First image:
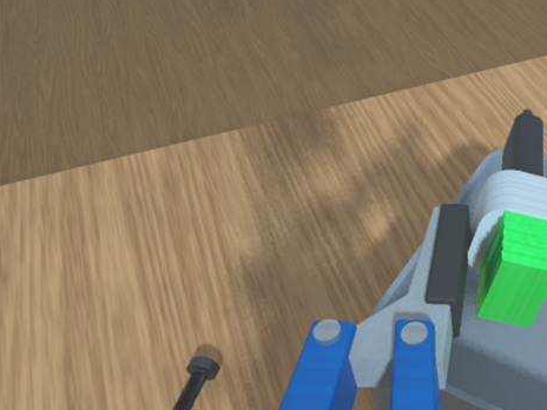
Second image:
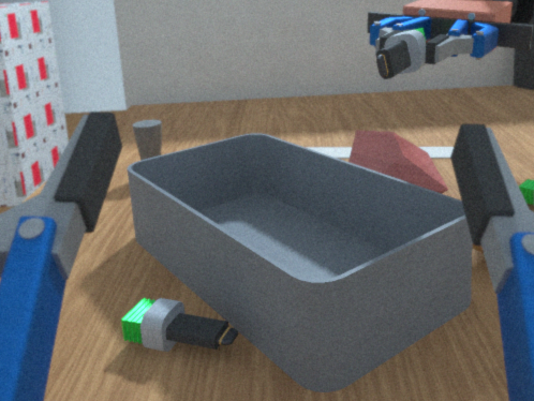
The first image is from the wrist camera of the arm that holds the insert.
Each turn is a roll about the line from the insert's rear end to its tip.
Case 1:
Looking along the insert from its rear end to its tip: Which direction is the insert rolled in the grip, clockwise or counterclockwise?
clockwise
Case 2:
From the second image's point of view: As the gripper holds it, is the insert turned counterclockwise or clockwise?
counterclockwise
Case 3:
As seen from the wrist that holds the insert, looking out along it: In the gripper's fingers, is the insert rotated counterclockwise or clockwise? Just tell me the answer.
clockwise
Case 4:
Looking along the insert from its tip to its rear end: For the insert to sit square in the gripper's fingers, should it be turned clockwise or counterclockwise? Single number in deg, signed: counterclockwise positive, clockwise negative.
-16.4
